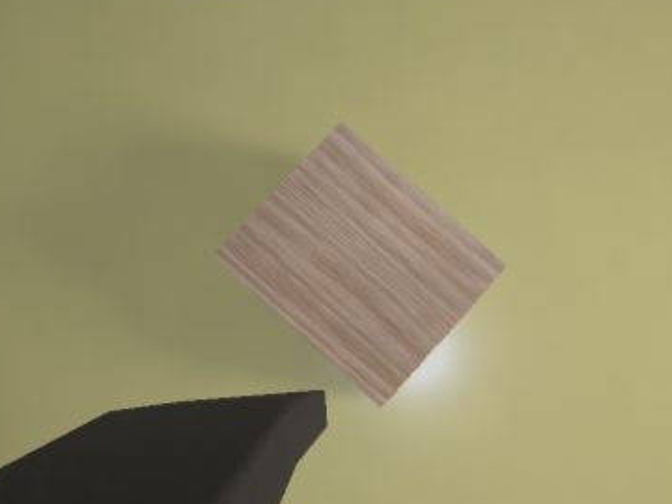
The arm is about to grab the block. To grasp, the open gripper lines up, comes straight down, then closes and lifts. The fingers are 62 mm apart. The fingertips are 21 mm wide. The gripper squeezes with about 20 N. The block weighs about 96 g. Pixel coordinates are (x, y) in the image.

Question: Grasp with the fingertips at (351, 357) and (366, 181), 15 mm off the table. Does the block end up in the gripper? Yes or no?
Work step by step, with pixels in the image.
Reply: Way in: a finger hits the block at (343, 374).
Answer: No
